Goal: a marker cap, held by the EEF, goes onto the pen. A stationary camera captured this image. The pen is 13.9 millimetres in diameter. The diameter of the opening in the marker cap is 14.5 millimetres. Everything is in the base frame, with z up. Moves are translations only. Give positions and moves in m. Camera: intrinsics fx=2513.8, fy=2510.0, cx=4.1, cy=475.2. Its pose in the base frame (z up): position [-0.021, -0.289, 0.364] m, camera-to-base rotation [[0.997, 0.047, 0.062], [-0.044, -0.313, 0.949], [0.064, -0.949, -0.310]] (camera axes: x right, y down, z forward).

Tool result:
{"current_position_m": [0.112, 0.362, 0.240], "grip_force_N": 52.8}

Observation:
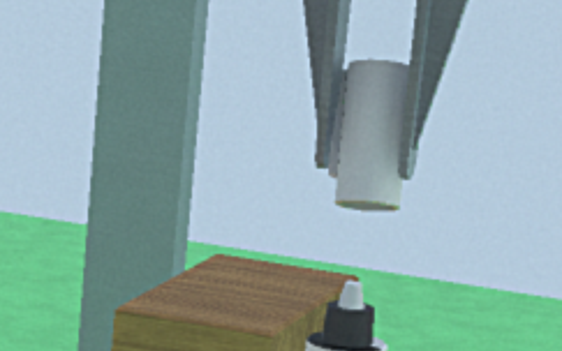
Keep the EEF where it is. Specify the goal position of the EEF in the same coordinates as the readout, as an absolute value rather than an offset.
[0.112, 0.362, 0.240]
